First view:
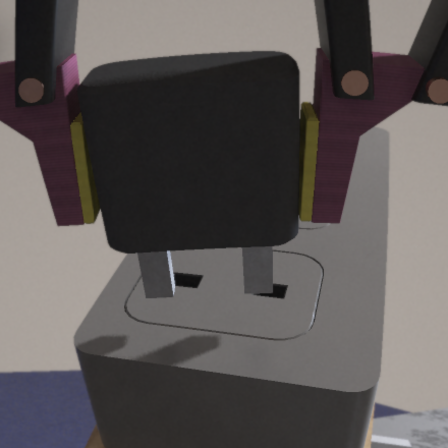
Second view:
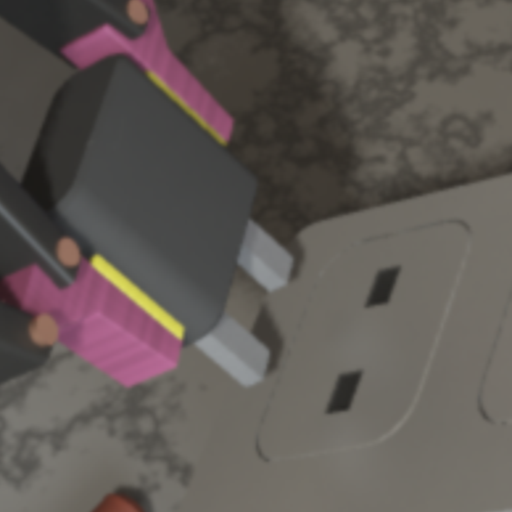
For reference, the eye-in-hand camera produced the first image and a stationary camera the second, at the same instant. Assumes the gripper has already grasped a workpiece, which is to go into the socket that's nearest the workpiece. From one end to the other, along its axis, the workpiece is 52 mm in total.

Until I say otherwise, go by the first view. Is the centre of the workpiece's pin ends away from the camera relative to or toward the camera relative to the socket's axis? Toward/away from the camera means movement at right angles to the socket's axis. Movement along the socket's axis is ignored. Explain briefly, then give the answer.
The first view: tip at [209, 291], socket at [226, 284]
The second view: tip at [271, 322], socket at [363, 338]
Let g be the gap along the axis, d the offset away from the first view's camera, and s the offset to the right in the first view
s ≈ -4.2 mm
In the first view it looks -1.3 mm out along the axis: 0.82 g + 0.58 d + 0.01 s = -1.3
In the second view it looks 13.8 mm out along the axis: 0.84 g - 0.34 d - 0.43 s = 13.8
Solving: g = 8.5 mm, d = -14.2 mm
=> toward

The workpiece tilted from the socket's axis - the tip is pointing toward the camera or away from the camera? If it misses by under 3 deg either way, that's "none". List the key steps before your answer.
Tip at [209, 291]
50 mm back along its center line: [188, 74]
If it were straight, that would be at [198, 71]
The difference has a component of 2.1 px toward the camera
At about 1.36 px/mm, that's 2.1 / 1.36 = 1.5 mm
Its back end leans asin(1.5 / 50) = 2° that way, so its tip points away from the camera
=> none

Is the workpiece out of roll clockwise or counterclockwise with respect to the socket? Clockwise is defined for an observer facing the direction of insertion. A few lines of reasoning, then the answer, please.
Across its tip, its midline runs from [147, 294] to [272, 288]
Matched to the socket, that would run from [150, 285] to [271, 297]
So it's rolled about 13° counterclockwise
=> counterclockwise

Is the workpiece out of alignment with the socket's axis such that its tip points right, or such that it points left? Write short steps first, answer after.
Tip at [209, 291]
50 mm back along its center line: [188, 74]
If it were straight, that would be at [198, 71]
The difference has a component of 9.7 px left
At about 5.63 px/mm, that's 9.7 / 5.63 = 1.7 mm
Its back end leans asin(1.7 / 50) = 2° that way, so its tip points right
=> right
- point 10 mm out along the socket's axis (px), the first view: [225, 251]
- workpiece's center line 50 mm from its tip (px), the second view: [69, 145]
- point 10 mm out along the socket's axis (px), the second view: [327, 305]
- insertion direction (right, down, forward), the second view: [0.58, 0.62, 0.53]
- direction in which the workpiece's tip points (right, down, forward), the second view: [0.60, 0.63, 0.49]
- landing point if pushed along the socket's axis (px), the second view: [302, 349]
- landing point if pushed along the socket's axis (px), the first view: [211, 320]
